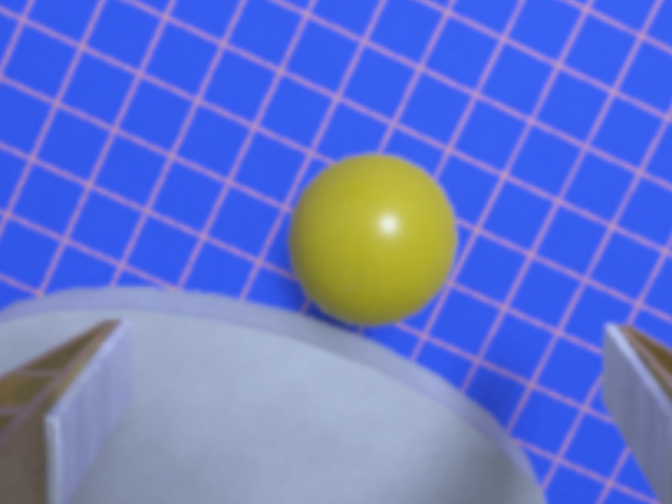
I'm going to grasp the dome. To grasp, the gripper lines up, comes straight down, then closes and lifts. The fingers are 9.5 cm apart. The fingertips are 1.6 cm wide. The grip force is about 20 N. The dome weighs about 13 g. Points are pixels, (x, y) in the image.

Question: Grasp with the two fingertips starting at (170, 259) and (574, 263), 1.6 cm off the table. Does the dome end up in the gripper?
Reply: No
